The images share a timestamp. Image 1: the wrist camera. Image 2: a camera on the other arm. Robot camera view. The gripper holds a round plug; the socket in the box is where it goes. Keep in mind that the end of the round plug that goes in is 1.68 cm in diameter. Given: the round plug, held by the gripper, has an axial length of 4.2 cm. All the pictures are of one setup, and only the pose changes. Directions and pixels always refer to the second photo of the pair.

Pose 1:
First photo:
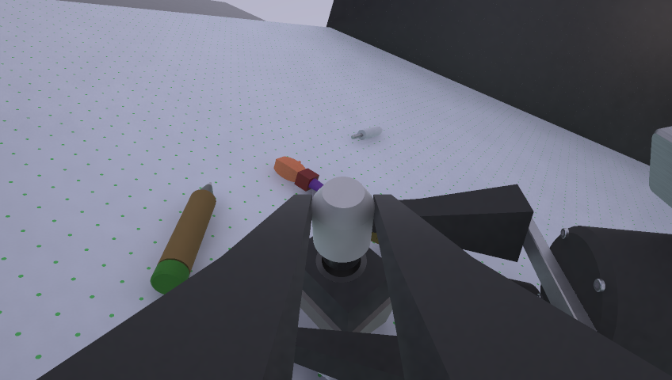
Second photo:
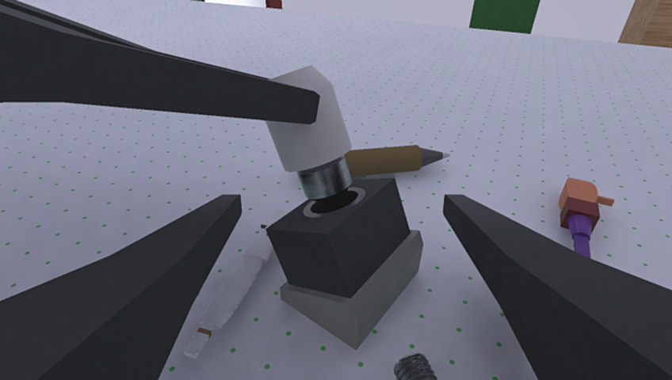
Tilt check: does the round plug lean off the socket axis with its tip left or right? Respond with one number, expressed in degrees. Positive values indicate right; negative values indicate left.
0
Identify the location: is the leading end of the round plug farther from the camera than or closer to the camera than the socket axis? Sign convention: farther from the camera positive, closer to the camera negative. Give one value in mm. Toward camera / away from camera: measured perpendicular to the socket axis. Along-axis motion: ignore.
0
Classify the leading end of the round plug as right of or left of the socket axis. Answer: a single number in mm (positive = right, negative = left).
0
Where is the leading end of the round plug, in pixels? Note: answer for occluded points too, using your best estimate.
(331,194)
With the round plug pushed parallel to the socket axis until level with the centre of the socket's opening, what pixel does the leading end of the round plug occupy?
(333,201)
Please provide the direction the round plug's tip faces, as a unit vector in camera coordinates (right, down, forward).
[0.31, 0.90, 0.32]

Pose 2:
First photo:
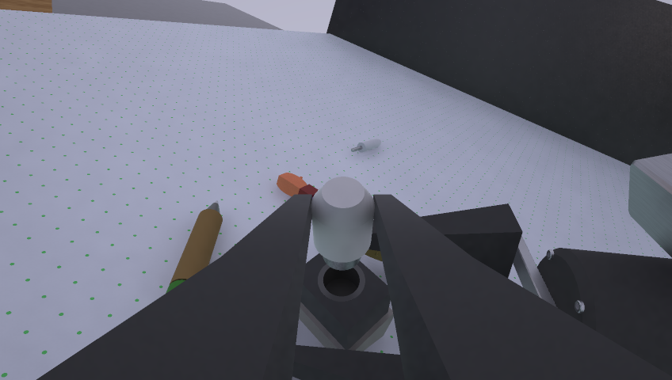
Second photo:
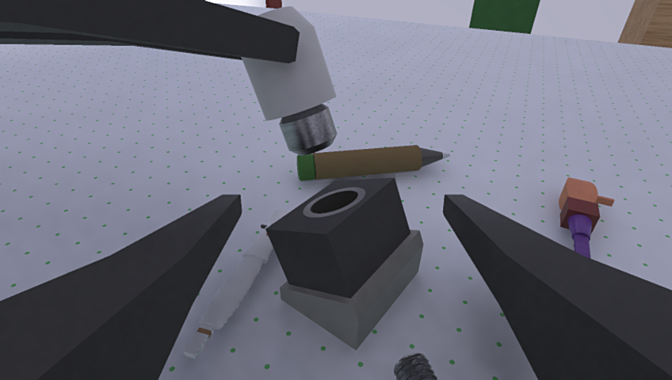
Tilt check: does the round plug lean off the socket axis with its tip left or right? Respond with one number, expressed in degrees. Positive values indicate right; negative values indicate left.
0
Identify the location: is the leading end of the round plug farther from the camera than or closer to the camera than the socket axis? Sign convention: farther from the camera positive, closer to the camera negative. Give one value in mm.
0
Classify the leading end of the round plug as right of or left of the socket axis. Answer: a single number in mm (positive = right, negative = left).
0
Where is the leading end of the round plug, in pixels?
(315,148)
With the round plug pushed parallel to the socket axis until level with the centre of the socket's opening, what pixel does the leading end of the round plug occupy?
(334,201)
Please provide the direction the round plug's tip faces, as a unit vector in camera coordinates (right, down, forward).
[0.31, 0.90, 0.31]

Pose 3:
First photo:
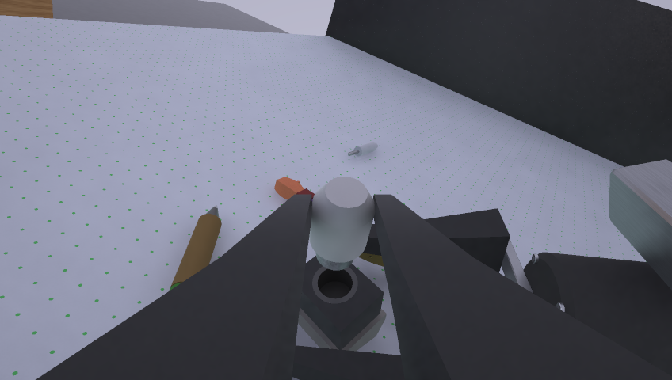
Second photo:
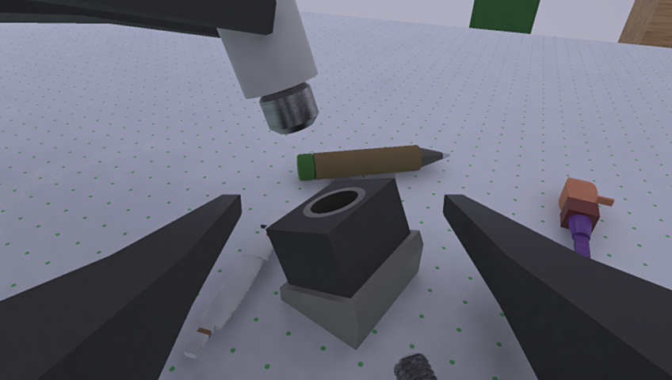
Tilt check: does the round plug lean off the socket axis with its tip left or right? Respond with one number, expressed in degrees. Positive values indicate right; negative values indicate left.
0
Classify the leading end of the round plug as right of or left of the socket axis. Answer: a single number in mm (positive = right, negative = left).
-3
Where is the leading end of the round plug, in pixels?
(296,127)
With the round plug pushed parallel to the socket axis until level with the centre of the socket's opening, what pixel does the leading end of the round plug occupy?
(324,204)
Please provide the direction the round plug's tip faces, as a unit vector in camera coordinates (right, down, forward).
[0.29, 0.87, 0.41]

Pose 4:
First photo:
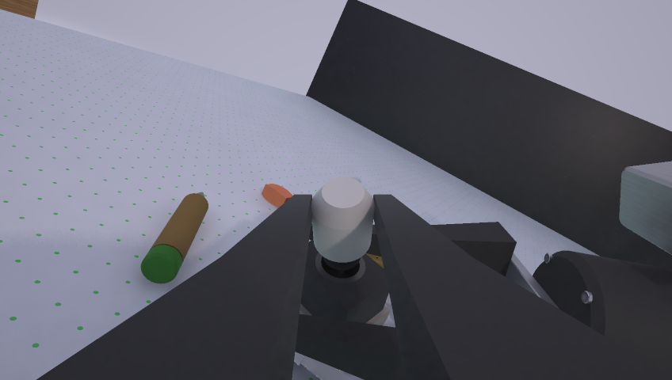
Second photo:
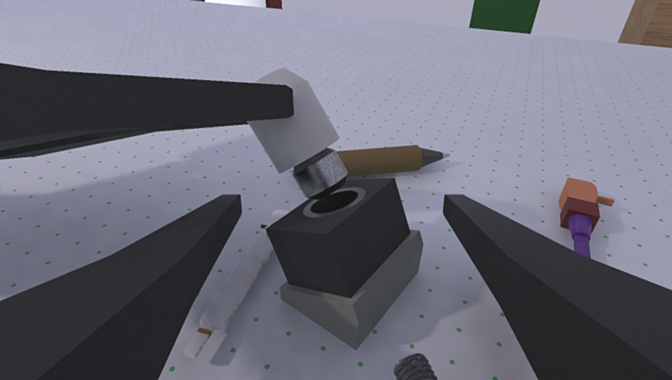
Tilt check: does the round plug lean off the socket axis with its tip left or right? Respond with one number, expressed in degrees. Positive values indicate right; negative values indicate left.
11
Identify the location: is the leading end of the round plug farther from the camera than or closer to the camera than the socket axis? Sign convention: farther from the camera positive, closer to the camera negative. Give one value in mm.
0
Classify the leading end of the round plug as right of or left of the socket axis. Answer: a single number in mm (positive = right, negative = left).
0
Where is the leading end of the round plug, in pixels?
(330,190)
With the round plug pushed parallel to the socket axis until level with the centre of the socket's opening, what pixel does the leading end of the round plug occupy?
(334,201)
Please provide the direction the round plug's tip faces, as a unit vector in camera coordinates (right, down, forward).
[0.50, 0.85, 0.17]

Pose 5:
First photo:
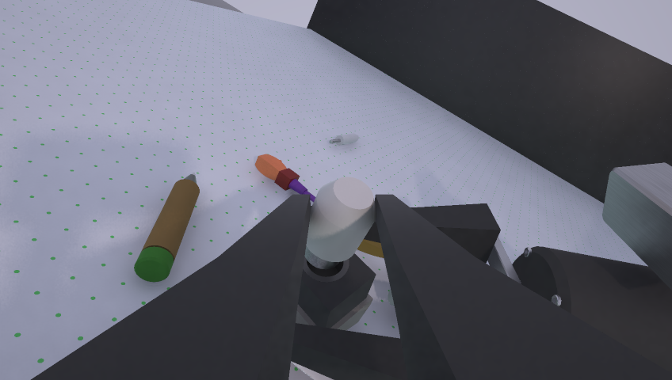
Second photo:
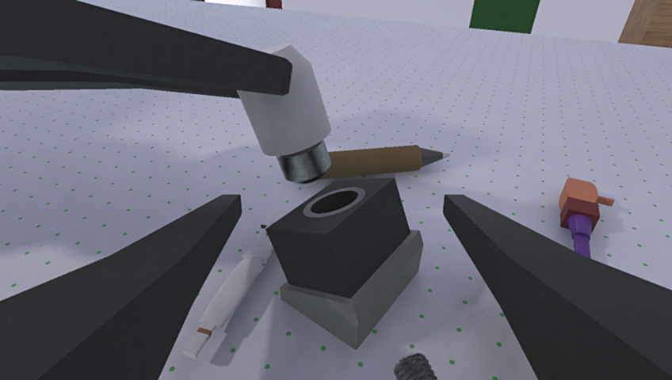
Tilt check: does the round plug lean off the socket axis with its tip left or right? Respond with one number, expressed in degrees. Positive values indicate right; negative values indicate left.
0
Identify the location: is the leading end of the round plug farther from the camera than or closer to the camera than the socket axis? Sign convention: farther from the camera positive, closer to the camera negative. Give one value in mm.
3
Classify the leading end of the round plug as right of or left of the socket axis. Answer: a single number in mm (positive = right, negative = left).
-5
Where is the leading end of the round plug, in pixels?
(309,175)
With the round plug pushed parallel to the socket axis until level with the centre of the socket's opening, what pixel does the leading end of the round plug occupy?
(320,203)
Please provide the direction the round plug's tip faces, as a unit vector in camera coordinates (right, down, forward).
[0.28, 0.84, 0.47]
